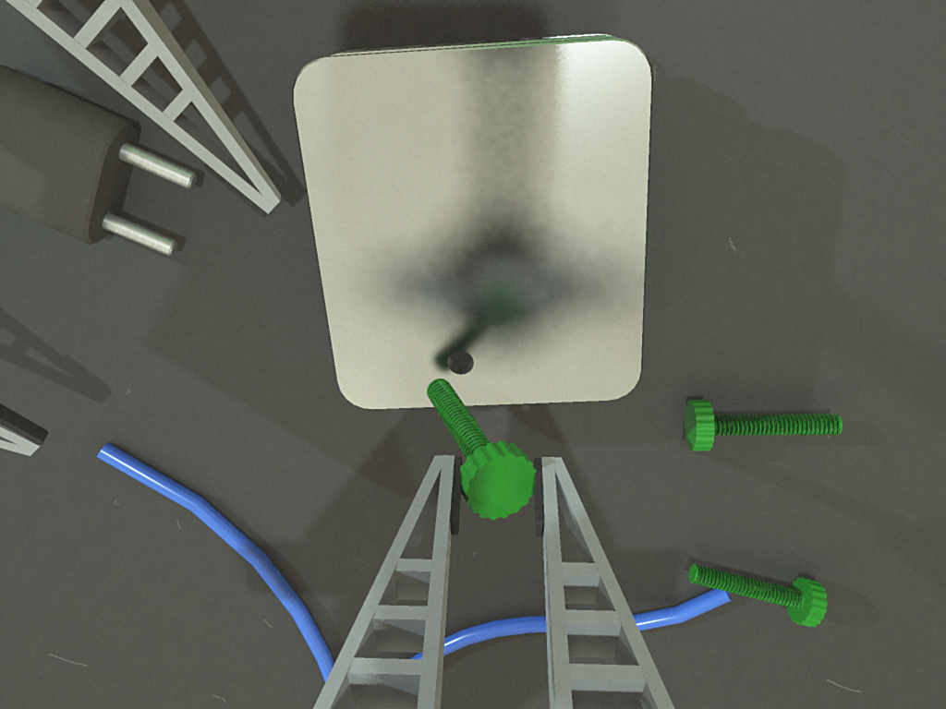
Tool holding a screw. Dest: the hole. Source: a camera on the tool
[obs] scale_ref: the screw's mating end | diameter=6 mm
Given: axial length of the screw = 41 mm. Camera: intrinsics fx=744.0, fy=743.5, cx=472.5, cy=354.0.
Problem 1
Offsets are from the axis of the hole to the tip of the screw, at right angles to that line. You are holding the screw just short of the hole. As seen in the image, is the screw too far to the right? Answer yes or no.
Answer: No

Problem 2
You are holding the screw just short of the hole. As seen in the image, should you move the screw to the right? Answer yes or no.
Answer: Yes

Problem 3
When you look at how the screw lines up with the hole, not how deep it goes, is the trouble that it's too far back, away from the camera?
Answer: Yes

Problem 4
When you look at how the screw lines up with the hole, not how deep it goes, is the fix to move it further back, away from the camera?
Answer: No

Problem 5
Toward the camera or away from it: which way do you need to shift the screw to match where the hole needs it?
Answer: Toward

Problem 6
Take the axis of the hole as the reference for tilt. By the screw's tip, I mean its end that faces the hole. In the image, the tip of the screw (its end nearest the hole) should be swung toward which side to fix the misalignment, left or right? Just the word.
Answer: right

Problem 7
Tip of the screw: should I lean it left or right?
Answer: Right.
